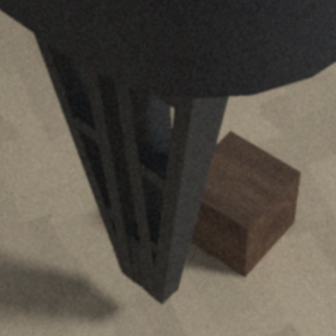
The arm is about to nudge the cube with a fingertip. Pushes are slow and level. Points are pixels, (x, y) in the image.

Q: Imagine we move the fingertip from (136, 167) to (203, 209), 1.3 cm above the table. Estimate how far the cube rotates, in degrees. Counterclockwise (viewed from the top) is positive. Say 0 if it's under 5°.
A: 33
